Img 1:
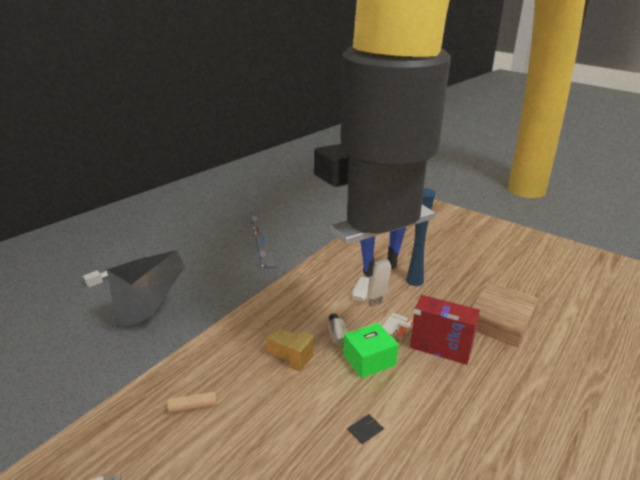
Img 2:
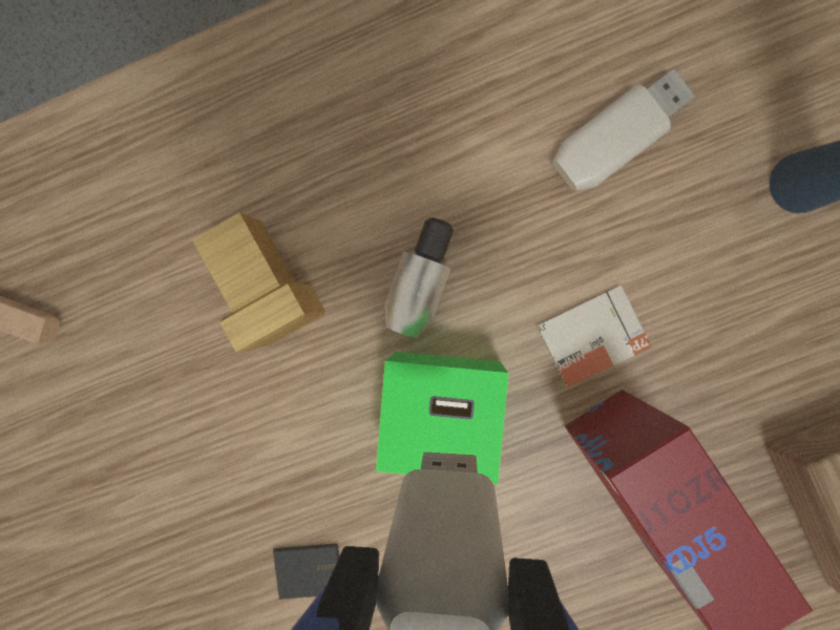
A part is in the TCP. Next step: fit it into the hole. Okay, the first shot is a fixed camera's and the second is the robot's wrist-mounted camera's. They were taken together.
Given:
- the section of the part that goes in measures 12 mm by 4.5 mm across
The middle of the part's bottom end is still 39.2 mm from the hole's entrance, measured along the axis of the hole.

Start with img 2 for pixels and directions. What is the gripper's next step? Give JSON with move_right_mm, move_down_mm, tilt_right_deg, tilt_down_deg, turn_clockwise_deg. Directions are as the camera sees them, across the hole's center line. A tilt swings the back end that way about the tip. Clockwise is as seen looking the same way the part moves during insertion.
{"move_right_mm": 0.2, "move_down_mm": -3.3, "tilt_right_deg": 1, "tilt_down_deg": -7, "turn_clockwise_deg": 3}
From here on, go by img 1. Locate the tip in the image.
[375, 303]
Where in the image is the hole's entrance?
[370, 335]
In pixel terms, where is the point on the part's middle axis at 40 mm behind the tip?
[380, 269]
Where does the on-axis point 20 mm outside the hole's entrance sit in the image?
[371, 318]
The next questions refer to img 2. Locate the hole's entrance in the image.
[451, 407]
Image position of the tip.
[449, 462]
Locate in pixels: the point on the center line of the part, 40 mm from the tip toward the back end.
[442, 588]
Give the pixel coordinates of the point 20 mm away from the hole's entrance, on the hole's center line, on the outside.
[451, 425]
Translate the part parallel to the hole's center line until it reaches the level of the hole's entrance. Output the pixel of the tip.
[450, 418]
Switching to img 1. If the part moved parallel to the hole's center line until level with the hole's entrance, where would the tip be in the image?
[372, 337]
